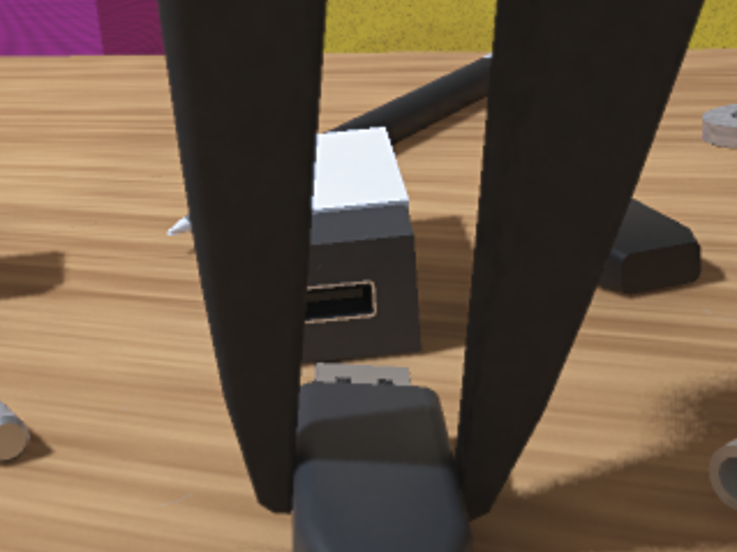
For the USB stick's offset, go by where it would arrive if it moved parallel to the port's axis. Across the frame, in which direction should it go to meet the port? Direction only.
left
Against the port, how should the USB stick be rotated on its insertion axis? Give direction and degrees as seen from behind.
Anticlockwise 8.7°
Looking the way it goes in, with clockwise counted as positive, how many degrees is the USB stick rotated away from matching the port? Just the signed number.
+8.7
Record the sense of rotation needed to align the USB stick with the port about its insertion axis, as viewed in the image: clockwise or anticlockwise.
anticlockwise
